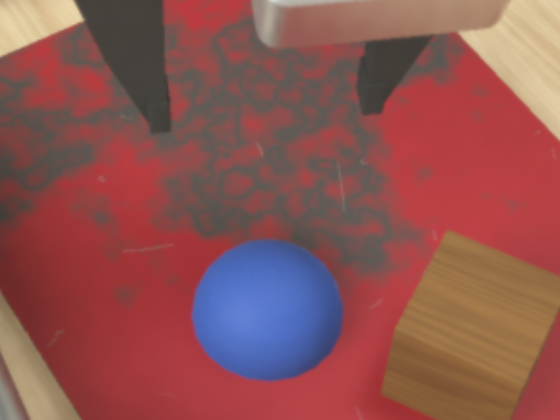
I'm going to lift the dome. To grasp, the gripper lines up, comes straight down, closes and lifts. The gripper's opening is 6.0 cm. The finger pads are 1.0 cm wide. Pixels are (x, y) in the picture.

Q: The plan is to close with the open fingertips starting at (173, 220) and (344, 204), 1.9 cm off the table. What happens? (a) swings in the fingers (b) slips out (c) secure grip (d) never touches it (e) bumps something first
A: d
